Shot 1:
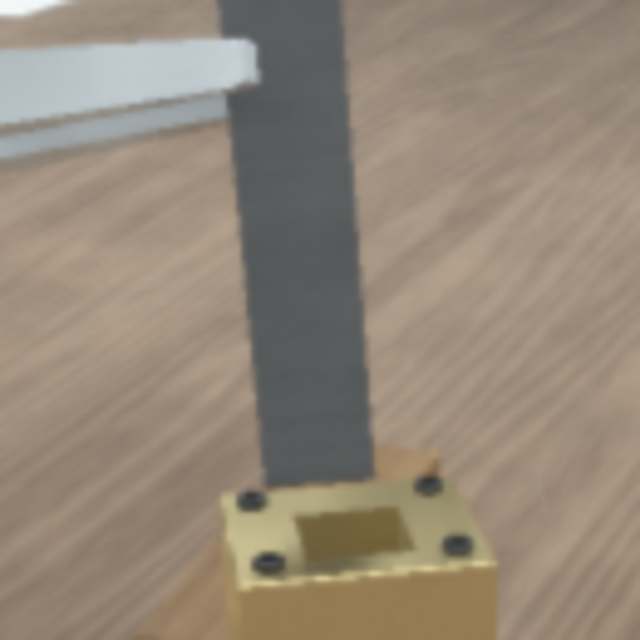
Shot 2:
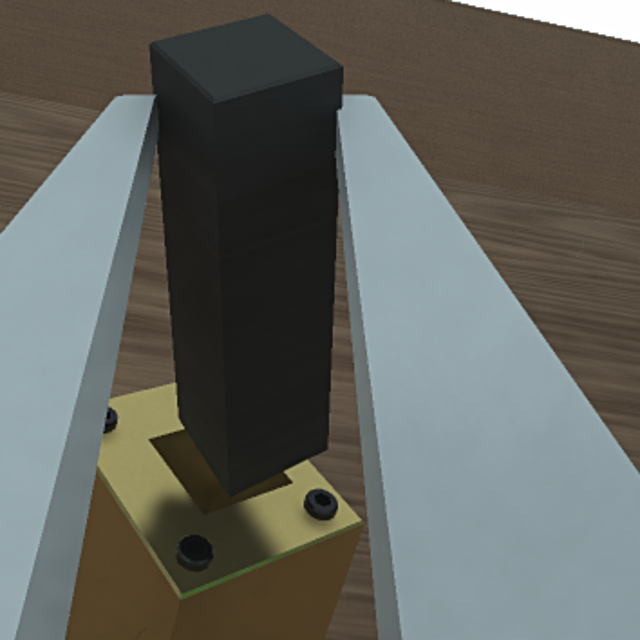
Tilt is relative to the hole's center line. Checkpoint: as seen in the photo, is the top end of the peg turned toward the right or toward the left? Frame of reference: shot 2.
left

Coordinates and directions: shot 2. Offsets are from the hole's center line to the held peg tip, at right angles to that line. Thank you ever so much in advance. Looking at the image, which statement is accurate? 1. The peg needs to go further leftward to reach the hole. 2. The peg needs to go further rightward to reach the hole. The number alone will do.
1

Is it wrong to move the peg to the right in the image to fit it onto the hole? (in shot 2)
Yes

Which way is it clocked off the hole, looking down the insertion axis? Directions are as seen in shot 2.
Clockwise

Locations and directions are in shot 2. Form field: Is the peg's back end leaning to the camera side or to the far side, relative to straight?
The back end leans 12° to the camera side.

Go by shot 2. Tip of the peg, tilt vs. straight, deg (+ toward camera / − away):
-12°

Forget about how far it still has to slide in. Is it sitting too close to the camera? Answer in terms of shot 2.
Yes

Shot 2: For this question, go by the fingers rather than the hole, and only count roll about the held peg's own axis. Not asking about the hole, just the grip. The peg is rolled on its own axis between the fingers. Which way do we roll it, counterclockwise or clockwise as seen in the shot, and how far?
Clockwise, 31°
